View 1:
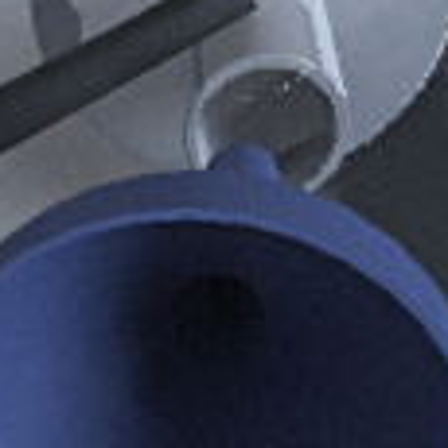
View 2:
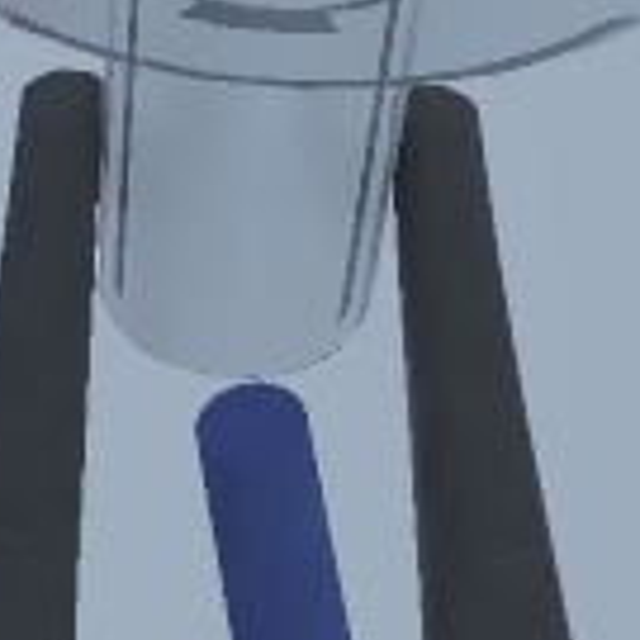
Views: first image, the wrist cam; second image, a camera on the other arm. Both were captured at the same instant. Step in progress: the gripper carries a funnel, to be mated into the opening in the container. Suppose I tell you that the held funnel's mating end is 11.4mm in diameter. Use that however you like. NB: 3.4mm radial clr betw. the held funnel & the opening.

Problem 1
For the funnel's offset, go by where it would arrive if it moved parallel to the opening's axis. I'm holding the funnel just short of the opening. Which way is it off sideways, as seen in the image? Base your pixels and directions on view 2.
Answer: Right.

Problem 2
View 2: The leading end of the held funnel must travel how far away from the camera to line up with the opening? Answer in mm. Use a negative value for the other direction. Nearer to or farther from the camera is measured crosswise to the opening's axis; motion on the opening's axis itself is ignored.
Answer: +3

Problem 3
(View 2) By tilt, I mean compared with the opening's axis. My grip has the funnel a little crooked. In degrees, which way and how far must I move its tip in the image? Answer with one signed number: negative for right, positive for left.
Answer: -11.6°

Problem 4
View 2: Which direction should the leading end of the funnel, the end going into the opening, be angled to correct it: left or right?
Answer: right
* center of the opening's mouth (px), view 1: (266, 133)
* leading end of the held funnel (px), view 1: (240, 178)
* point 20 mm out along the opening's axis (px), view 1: (278, 207)
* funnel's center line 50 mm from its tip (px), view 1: (215, 330)
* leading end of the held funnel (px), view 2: (251, 424)
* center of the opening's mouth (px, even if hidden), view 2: (232, 278)
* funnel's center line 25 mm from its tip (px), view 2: (285, 611)
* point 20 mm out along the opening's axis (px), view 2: (214, 445)
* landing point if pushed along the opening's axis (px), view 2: (265, 311)
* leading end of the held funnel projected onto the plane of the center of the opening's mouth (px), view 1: (234, 130)

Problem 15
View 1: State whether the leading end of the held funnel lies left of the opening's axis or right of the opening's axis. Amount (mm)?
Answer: left, 4 mm

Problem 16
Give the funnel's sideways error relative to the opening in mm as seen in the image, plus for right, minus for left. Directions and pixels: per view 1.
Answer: -4 mm

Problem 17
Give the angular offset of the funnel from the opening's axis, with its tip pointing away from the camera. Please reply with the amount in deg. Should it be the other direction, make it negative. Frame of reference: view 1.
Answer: +10.6

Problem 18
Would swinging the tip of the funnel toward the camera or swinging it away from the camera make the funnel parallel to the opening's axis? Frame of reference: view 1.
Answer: toward
